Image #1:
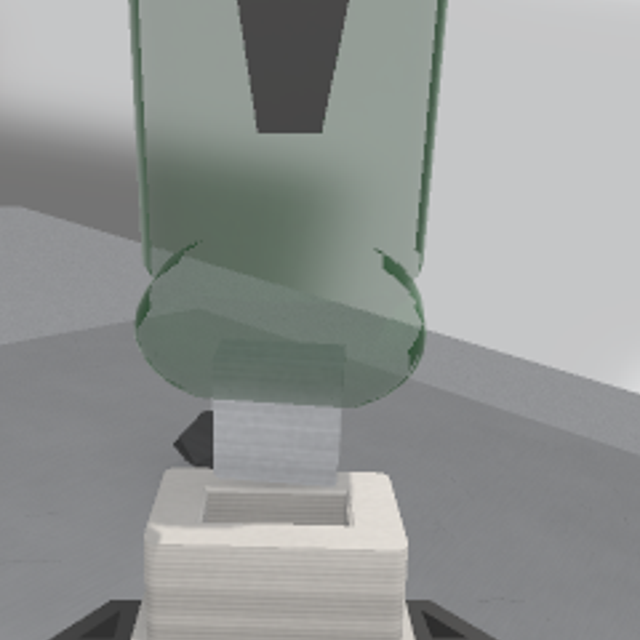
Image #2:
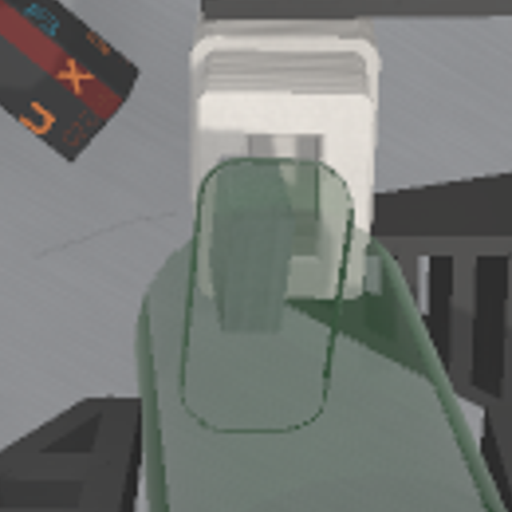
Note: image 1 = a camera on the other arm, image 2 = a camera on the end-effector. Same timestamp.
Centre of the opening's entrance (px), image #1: (275, 505)
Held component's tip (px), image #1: (277, 468)
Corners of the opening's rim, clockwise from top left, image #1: (207, 487), (344, 491), (349, 523), (201, 520)
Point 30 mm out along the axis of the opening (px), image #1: (281, 193)
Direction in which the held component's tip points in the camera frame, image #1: [0.00, 0.90, 0.44]
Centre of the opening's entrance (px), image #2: (283, 199)
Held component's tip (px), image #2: (240, 207)
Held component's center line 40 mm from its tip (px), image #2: (309, 478)
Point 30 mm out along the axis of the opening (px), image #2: (282, 381)
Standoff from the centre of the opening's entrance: 2.1 mm
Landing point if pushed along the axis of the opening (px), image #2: (241, 197)
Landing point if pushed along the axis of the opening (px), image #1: (277, 487)

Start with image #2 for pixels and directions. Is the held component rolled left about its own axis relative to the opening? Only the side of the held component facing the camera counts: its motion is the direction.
No

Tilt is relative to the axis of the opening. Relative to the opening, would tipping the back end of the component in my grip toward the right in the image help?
No

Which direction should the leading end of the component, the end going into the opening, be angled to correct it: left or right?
right

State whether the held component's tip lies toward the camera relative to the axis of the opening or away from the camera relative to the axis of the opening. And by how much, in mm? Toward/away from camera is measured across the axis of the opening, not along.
Toward, 0.1 mm

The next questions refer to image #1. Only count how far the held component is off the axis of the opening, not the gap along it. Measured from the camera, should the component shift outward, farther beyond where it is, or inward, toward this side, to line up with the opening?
Inward

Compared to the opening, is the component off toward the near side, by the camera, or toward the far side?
Toward the far side, 4.3 mm.

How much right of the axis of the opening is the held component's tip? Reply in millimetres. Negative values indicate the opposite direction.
0.1
